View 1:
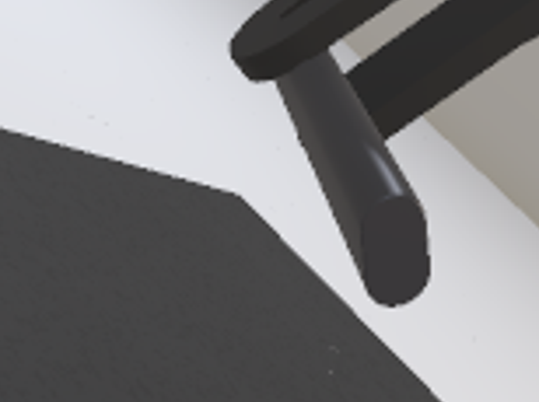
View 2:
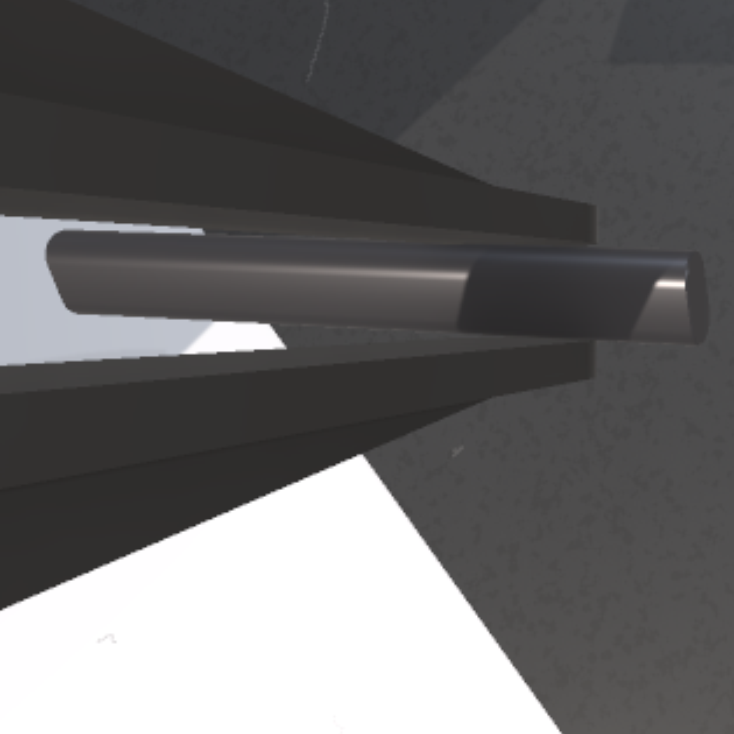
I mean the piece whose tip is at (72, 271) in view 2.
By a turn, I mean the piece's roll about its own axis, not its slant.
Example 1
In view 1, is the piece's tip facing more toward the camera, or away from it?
toward
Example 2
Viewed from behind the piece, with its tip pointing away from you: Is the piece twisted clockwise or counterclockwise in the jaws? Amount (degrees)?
counterclockwise, 28°
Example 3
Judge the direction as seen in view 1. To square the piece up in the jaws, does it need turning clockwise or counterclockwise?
counterclockwise
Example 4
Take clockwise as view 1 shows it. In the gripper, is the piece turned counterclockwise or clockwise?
clockwise
